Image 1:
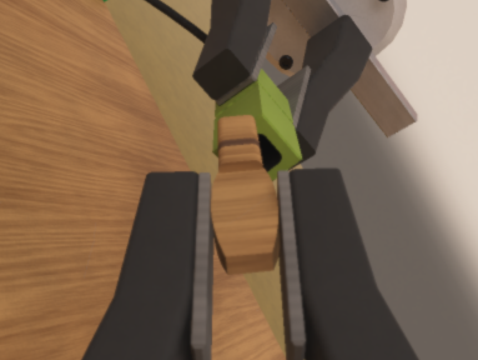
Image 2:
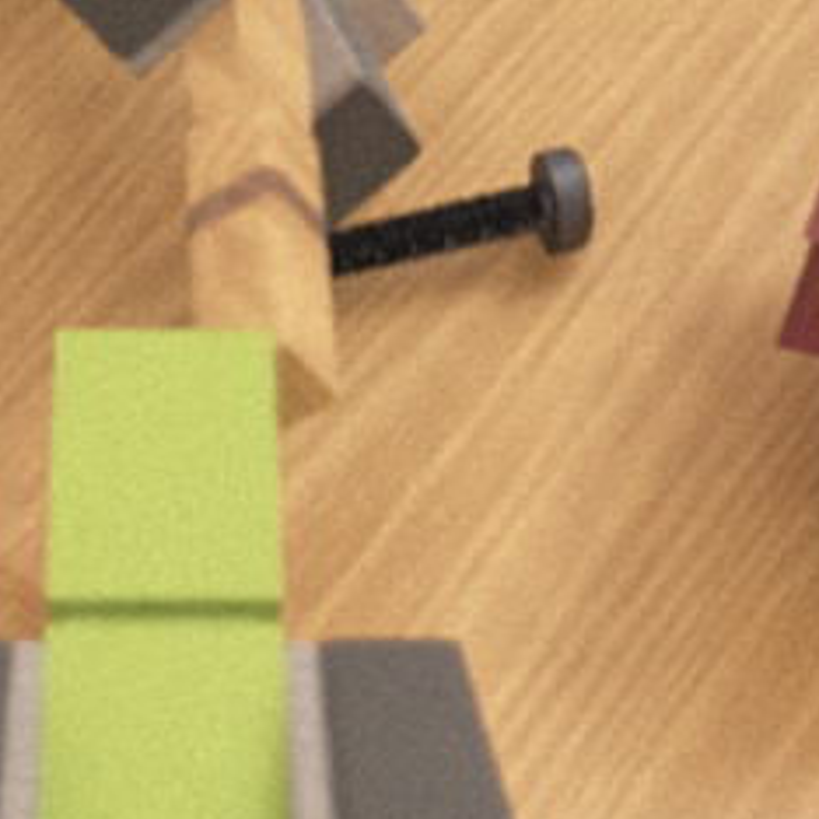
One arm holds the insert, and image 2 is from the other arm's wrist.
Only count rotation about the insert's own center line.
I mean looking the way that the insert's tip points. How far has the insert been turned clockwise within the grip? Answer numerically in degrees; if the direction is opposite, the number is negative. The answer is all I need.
-3.5
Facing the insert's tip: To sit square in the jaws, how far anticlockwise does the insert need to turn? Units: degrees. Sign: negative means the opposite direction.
+3.5
